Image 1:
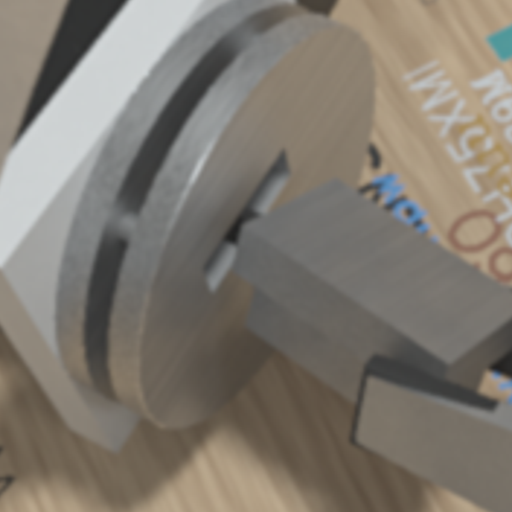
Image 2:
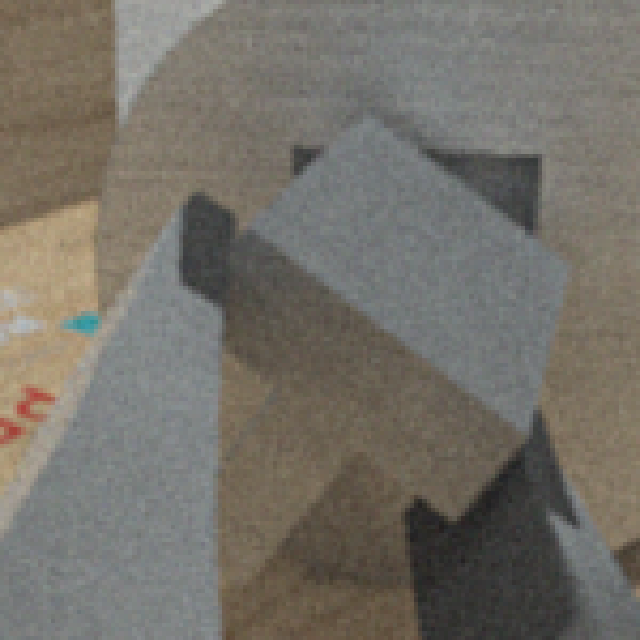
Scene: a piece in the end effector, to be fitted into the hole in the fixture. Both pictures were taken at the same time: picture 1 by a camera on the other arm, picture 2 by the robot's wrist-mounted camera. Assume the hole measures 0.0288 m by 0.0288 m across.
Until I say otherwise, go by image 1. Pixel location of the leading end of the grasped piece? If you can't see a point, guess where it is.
(273, 260)
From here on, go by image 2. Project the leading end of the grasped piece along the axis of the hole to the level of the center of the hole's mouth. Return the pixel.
(397, 268)
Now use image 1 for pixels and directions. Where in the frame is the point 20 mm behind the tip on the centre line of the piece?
(353, 314)
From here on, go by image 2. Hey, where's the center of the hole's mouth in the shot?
(413, 267)
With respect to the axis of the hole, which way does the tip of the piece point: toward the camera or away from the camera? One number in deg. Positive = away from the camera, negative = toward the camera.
1
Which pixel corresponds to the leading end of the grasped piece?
(395, 283)
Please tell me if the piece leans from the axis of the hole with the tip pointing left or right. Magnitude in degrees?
9° right
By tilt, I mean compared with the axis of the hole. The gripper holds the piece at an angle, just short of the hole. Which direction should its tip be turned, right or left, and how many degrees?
Left, 9 degrees
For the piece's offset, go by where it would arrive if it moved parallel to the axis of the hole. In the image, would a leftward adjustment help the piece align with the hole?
No
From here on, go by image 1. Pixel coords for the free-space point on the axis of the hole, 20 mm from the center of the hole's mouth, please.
(343, 283)
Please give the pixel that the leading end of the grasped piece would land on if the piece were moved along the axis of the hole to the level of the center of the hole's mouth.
(250, 249)
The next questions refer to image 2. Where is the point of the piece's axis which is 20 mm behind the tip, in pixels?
(359, 343)
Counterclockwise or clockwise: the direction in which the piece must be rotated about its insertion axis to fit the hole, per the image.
counterclockwise
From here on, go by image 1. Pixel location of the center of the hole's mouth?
(255, 241)
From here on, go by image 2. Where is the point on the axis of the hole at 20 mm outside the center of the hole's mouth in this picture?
(409, 330)
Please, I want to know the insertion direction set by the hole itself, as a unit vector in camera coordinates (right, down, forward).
[0.04, -0.38, 0.93]
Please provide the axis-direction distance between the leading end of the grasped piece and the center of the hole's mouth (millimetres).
5
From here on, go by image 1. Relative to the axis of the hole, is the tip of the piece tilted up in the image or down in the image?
up
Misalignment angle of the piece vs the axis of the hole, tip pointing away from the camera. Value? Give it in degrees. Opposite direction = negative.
5
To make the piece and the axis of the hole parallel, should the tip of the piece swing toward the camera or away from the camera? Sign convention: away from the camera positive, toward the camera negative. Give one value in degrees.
-5
